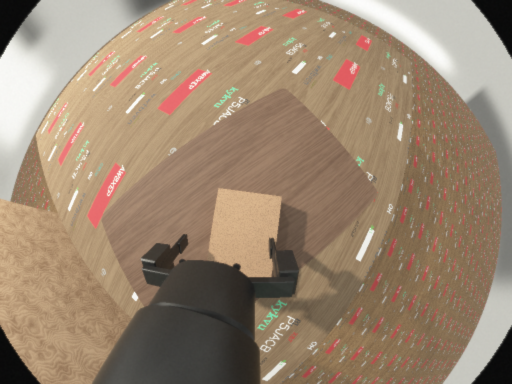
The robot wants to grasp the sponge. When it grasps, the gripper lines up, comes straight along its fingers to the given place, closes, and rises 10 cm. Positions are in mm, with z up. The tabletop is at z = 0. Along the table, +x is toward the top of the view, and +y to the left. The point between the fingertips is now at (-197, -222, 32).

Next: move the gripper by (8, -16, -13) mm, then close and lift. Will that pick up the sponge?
Yes

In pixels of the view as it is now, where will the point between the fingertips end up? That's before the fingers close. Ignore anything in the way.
(243, 233)

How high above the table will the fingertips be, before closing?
19 mm

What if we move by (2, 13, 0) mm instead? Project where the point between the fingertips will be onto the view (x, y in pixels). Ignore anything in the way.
(213, 239)

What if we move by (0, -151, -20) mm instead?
(357, 235)
